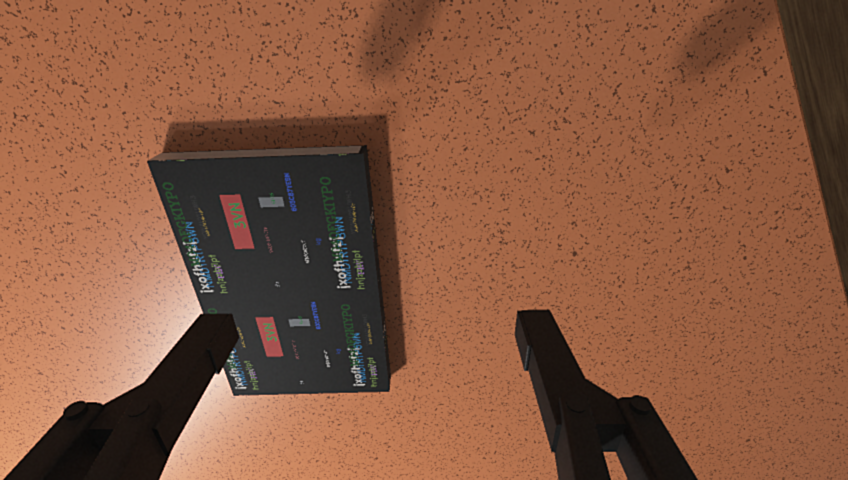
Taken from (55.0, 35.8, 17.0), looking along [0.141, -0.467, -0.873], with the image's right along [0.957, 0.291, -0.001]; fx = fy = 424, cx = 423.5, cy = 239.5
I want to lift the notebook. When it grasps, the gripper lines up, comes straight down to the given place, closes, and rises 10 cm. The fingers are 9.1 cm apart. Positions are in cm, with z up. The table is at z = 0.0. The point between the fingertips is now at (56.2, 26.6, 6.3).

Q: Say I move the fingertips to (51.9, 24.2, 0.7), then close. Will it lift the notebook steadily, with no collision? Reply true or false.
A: true

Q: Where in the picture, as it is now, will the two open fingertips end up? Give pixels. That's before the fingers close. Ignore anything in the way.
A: (184, 261) and (384, 259)

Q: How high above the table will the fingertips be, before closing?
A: 0.7 cm

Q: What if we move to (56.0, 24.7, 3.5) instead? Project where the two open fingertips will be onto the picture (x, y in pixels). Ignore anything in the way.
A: (256, 312) and (480, 310)

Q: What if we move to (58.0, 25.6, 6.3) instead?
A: (289, 359) and (554, 356)
